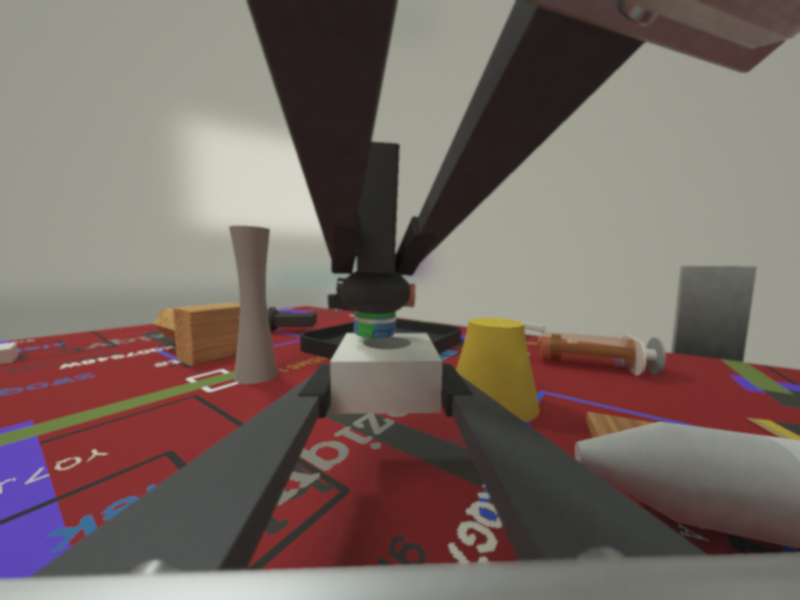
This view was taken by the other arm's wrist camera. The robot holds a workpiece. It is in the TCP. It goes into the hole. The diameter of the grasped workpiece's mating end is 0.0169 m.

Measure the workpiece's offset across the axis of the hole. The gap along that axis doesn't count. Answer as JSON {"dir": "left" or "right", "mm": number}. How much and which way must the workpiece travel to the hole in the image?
{"dir": "right", "mm": 5}
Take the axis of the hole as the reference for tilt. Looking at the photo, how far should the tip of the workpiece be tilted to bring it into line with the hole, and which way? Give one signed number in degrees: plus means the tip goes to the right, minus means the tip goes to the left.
1.7°
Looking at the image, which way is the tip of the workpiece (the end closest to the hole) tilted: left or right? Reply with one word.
left
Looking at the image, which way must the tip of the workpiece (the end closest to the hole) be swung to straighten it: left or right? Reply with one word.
right
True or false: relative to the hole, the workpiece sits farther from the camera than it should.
True
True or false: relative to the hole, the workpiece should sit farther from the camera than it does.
False
